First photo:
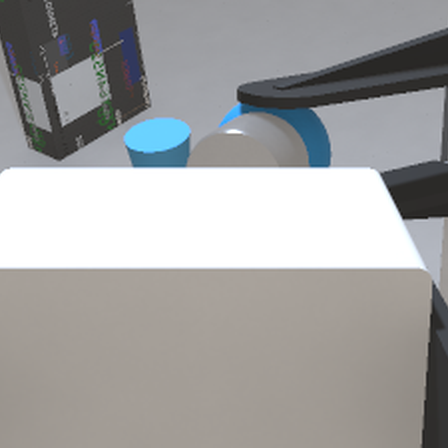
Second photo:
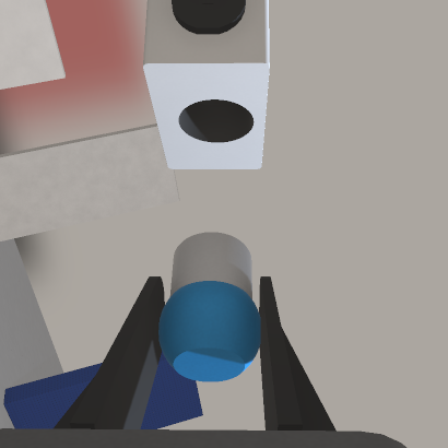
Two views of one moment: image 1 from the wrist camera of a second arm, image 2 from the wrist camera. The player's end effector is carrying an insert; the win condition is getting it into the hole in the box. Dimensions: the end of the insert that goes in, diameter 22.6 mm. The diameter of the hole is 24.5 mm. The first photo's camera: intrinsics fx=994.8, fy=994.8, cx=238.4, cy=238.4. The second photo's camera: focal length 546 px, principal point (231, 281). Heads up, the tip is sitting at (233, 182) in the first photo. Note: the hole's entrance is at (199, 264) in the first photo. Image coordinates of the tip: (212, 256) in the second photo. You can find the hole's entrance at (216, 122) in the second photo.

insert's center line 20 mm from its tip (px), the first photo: (264, 159)
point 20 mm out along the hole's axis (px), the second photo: (215, 177)
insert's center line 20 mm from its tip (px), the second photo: (210, 314)
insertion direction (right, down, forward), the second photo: [0.01, -0.96, 0.29]
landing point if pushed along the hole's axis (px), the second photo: (215, 113)
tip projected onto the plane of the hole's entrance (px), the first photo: (232, 265)
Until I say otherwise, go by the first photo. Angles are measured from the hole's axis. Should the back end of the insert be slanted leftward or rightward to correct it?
It should be slanted leftward.
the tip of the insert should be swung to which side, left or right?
right
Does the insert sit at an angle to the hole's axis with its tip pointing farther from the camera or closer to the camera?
farther
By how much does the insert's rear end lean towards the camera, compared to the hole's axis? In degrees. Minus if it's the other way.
2
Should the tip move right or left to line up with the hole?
left
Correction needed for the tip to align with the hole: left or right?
left
